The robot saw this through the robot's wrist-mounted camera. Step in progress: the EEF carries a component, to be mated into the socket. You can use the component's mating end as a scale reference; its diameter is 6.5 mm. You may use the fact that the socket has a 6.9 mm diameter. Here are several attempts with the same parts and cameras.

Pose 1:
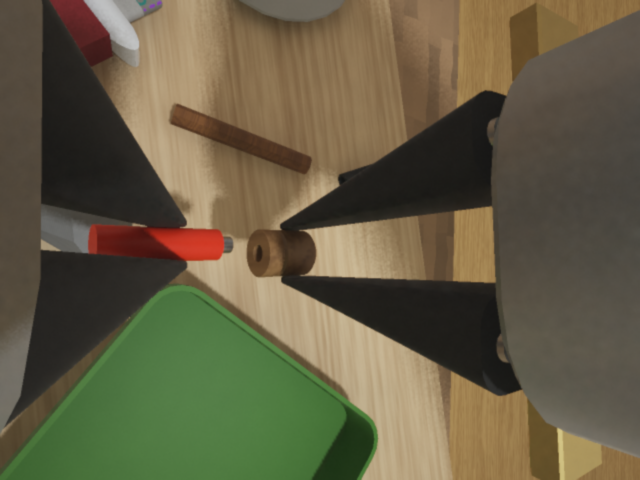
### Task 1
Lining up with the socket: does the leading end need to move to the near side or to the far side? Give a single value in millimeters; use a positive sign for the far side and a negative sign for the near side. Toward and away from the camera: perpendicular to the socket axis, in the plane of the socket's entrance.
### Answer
-2

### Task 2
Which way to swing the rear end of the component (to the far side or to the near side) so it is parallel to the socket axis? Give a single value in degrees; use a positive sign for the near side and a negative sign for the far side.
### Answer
-2

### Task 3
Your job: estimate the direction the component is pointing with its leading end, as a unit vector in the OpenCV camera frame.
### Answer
[0.74, 0.02, 0.67]

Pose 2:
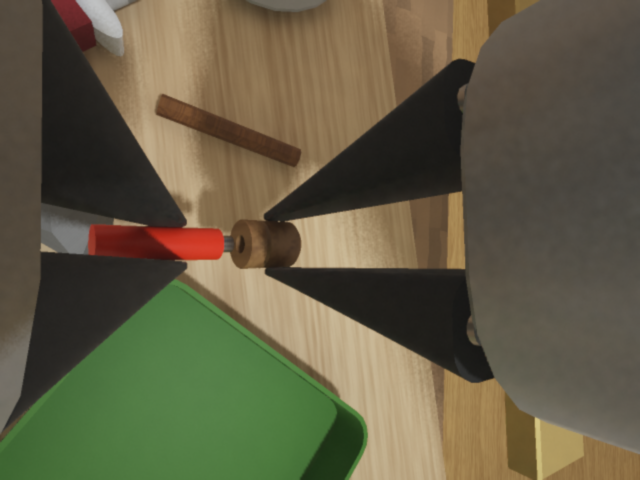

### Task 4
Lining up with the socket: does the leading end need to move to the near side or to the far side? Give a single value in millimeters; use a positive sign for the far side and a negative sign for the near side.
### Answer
0

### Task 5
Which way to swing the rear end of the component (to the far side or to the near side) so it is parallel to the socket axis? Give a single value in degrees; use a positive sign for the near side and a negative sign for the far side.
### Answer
0

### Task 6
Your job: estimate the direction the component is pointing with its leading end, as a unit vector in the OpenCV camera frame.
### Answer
[0.77, 0.01, 0.64]

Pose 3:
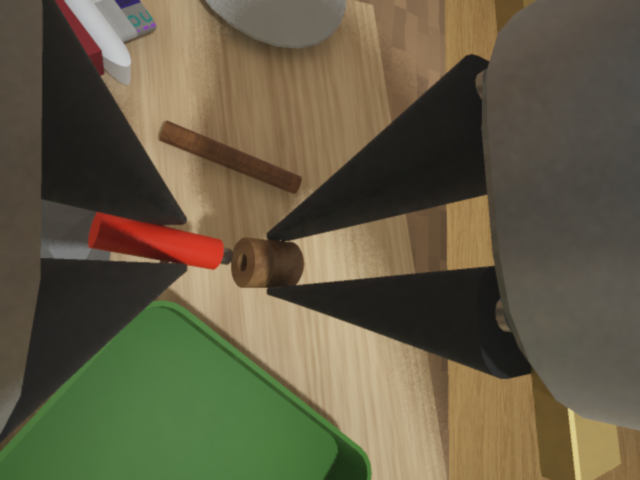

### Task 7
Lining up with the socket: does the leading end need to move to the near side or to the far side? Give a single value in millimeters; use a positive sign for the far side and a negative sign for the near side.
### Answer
-4

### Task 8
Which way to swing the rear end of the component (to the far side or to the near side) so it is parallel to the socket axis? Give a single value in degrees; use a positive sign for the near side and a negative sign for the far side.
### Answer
-1

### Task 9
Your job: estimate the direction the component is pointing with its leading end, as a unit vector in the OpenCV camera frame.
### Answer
[0.73, 0.21, 0.65]

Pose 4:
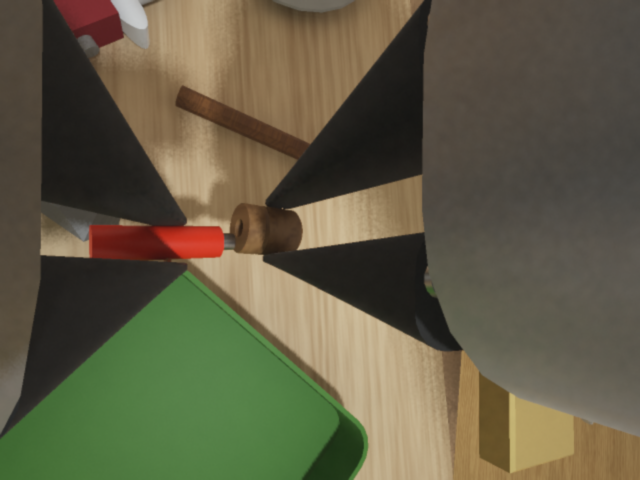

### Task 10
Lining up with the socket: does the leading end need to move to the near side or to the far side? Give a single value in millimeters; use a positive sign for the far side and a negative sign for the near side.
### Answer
0

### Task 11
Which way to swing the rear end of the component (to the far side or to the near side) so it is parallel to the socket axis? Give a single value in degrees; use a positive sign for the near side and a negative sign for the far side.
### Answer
0

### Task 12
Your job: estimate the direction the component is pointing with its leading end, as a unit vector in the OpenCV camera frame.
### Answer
[0.82, -0.01, 0.57]
